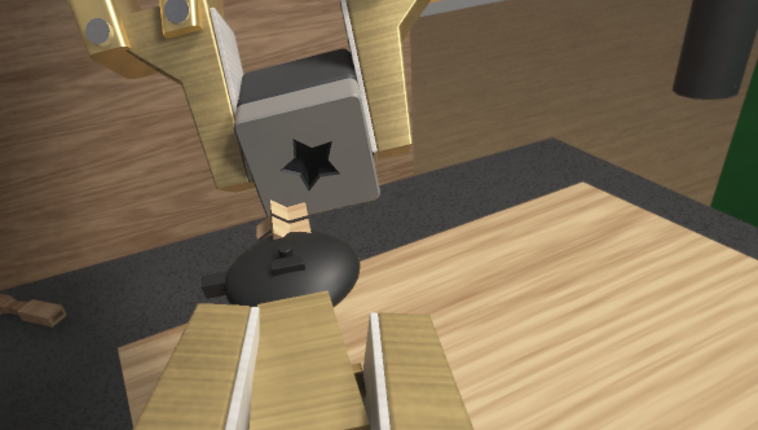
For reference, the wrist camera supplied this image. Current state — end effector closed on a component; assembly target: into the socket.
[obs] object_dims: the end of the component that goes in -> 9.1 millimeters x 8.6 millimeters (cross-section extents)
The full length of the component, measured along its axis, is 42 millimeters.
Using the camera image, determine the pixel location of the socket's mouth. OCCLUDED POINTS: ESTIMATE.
x=310, y=163
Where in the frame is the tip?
x=284, y=219
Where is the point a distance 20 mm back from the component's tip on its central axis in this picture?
x=296, y=307
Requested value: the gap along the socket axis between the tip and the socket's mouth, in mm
14
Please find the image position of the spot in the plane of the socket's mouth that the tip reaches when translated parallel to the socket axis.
x=285, y=174
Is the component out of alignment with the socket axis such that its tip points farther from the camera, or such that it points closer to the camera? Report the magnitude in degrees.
1° closer
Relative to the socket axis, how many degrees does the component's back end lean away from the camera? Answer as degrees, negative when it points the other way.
1
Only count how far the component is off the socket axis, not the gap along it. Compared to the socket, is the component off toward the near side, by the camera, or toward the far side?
Toward the far side, 2 mm.
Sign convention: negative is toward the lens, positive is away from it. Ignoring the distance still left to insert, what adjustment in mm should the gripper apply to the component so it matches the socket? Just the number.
-2
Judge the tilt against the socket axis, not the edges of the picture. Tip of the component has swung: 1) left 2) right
1
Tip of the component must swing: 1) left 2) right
2
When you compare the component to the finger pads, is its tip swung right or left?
left
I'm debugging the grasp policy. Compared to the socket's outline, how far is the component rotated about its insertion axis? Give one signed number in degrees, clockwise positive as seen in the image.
5°
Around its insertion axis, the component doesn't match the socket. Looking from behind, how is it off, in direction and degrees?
Clockwise by 5°
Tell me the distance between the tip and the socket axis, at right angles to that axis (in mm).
5
